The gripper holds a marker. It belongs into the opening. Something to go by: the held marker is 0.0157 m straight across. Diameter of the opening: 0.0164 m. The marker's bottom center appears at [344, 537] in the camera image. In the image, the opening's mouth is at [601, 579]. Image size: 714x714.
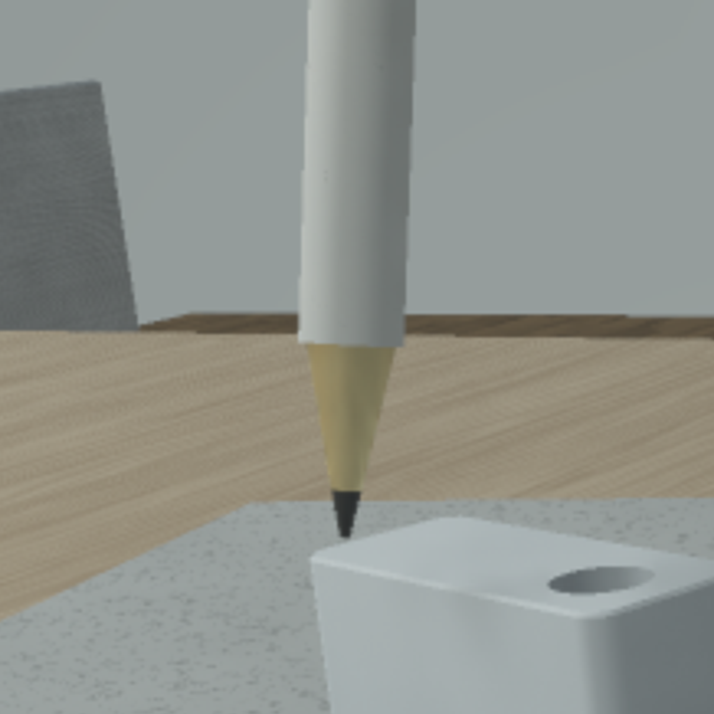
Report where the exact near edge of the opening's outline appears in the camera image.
[605, 592]

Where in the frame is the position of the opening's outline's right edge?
[654, 573]

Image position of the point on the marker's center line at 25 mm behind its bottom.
[350, 372]

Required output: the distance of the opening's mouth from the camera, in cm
36.6 cm

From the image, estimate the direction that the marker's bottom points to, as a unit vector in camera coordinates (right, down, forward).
[-0.06, 0.99, 0.14]

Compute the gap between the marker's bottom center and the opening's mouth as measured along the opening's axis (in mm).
9.0

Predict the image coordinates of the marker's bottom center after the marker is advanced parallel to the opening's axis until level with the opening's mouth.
[352, 594]

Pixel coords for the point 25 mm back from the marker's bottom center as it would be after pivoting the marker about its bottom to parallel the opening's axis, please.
[323, 375]

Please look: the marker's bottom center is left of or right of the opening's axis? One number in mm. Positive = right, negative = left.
-37.7

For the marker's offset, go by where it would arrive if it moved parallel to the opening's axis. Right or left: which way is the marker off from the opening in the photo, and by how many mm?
Left, 37.7 mm

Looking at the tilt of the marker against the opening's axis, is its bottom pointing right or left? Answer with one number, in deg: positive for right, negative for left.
-9

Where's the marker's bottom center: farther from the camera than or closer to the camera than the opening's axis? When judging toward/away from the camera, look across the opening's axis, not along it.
farther

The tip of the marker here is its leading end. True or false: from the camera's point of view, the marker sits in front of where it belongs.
False

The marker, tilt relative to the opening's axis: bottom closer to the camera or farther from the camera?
closer

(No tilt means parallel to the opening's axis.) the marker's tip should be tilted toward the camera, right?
no
